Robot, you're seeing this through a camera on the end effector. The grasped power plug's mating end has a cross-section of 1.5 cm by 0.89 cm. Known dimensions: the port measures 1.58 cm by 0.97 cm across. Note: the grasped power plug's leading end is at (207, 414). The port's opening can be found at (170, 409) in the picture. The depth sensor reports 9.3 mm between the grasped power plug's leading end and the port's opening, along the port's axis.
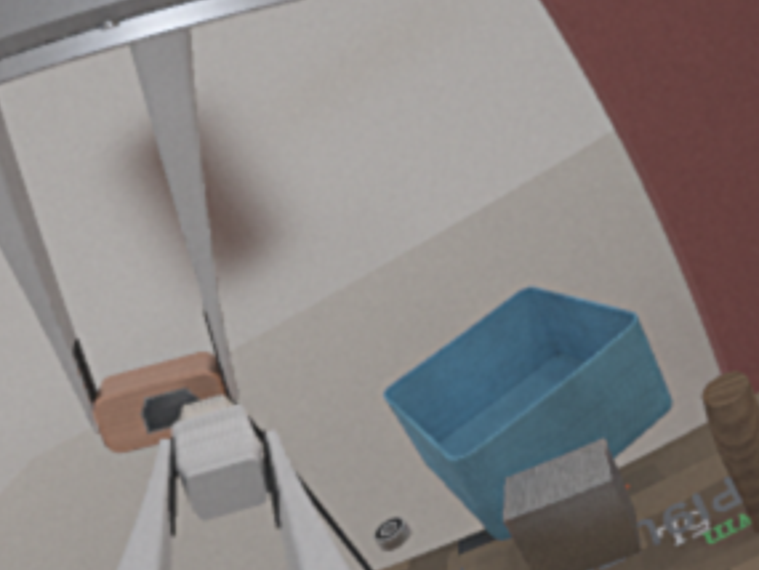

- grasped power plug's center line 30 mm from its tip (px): (221, 468)
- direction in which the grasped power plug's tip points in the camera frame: [-0.10, -0.26, 0.96]
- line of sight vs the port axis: 24°
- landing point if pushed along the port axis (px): (206, 400)
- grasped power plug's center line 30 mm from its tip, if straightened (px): (210, 469)
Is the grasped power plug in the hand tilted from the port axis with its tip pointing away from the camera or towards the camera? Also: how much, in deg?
0°
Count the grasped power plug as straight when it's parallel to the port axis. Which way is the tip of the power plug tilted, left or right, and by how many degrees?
Left, 5 degrees
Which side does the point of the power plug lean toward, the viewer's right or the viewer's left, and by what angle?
The viewer's left, 5°
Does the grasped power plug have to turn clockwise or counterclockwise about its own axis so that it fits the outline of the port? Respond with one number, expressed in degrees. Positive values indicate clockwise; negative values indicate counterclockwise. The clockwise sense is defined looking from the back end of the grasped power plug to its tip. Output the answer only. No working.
0
